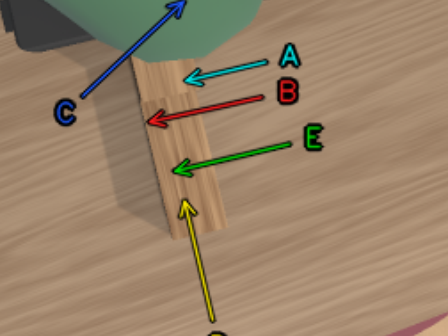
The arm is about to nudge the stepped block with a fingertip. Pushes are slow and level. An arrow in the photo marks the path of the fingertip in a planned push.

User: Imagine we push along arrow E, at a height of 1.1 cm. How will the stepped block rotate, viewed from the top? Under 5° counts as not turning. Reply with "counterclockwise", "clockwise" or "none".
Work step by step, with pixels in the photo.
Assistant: The push goes from (289, 144) to (175, 171).
In the photo, it goes mostly left.
The center of mass is at (171, 108).
The push's line passes below the center of mass.
Pushing left, below the center of mass, turns it clockwise.
Answer: clockwise
